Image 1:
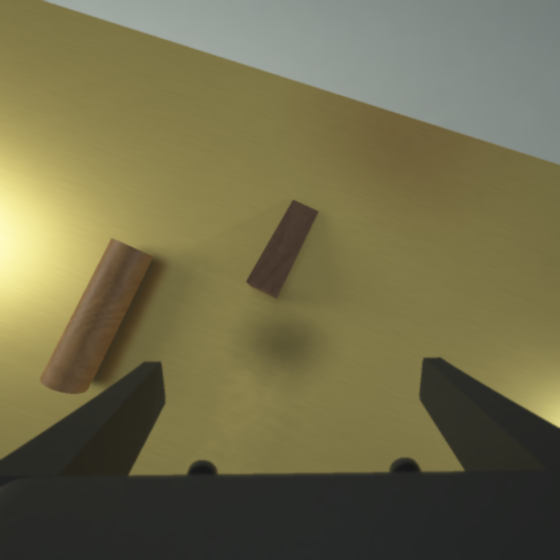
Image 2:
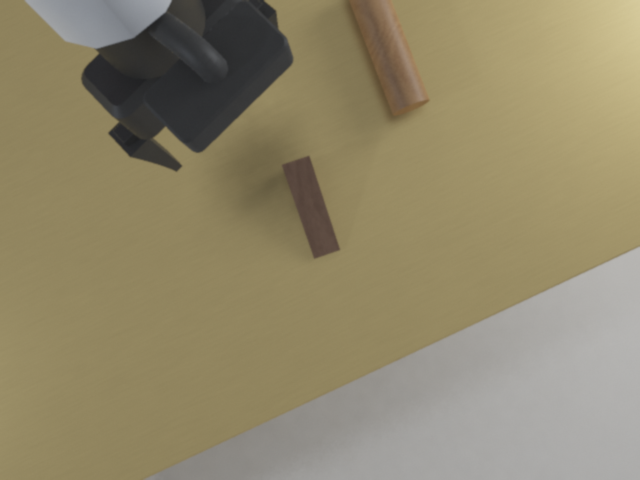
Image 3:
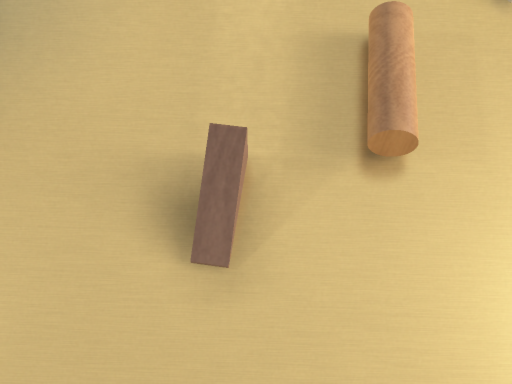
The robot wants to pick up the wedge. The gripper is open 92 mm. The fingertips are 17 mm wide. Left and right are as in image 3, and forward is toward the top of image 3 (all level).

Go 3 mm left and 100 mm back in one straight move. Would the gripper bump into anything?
No
